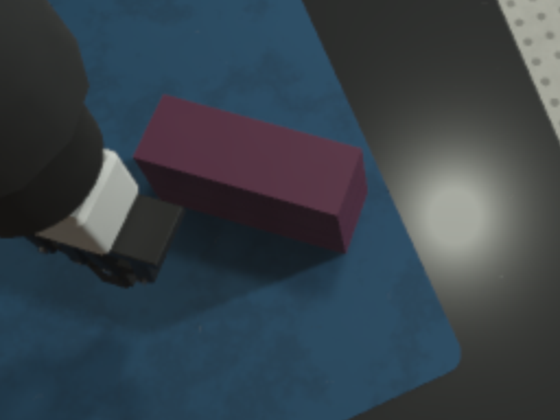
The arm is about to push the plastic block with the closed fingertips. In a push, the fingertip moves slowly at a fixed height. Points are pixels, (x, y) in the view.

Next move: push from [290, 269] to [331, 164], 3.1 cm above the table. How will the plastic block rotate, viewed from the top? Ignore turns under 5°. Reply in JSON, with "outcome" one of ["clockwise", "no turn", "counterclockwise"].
{"outcome": "counterclockwise"}
